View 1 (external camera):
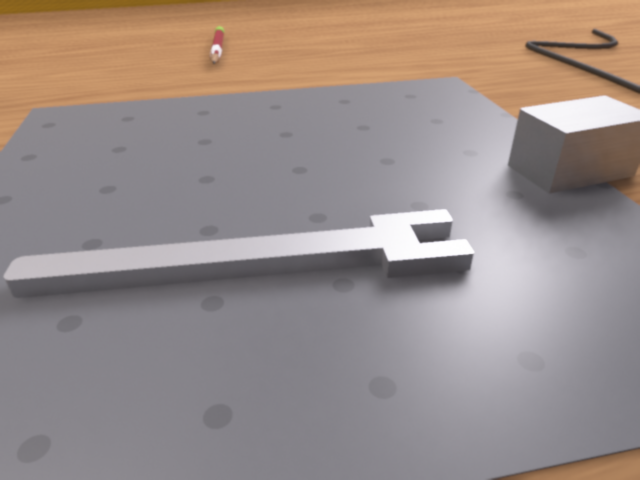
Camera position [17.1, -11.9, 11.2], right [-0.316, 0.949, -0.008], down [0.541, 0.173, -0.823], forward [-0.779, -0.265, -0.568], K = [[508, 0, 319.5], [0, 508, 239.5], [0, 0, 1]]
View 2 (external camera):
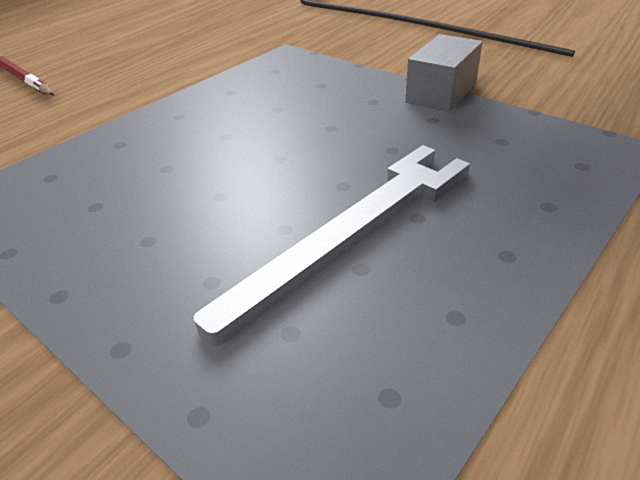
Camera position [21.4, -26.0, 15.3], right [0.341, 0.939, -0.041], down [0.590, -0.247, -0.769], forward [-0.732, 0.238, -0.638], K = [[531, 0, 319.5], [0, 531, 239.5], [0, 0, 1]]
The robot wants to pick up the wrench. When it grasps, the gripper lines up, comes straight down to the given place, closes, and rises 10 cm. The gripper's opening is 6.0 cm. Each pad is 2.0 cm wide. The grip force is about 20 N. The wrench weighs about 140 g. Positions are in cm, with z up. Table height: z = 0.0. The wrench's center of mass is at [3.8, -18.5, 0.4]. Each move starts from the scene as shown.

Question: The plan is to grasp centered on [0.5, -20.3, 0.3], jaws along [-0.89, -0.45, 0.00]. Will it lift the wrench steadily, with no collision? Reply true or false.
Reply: false

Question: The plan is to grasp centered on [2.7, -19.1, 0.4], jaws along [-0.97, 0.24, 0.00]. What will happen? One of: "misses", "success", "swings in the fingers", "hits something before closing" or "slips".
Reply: hits something before closing

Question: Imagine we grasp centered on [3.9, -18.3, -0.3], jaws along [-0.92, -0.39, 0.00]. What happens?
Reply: A finger hits the table on the way in.

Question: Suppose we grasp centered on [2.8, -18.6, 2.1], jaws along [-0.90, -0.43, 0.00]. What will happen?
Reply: The fingers miss it, and close on air.

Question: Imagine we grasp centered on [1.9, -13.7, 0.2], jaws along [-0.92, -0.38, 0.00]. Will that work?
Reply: Yes.

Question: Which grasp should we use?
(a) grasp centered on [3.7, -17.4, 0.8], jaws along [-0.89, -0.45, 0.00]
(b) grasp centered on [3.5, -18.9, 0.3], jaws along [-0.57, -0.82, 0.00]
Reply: (b)
